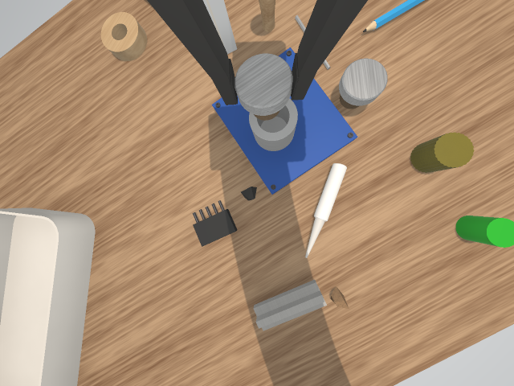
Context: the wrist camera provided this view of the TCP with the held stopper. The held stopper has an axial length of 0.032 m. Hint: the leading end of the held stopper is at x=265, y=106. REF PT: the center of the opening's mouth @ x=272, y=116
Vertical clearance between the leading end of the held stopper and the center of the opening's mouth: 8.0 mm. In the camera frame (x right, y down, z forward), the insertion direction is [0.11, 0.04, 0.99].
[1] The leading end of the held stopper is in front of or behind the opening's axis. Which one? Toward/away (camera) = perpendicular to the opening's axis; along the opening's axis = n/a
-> Behind
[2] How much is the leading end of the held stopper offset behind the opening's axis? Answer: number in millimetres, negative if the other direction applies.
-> 5.8
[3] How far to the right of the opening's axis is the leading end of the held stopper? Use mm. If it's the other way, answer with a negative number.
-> -5.0
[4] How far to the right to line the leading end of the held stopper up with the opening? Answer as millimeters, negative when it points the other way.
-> 5.0
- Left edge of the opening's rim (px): x=256, y=118
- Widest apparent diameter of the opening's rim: 33 px
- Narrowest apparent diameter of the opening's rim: 31 px
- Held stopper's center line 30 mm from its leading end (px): x=263, y=80
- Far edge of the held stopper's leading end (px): x=264, y=92
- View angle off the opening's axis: 24.6 degrees
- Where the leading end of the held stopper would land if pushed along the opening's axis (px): x=266, y=110
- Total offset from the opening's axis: 7.6 mm
